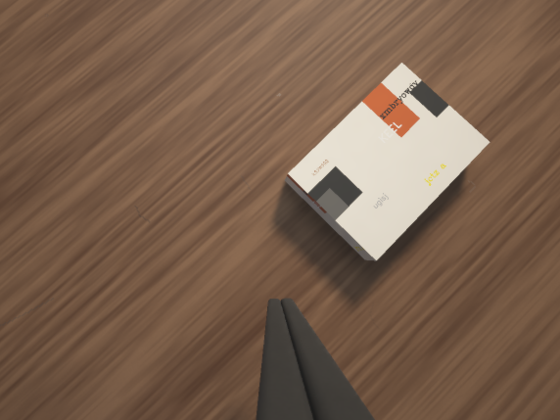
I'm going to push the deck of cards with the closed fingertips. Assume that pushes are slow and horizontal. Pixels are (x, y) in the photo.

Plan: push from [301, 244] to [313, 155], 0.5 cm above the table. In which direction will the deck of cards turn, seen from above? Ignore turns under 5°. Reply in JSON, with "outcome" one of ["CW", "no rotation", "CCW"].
{"outcome": "CW"}
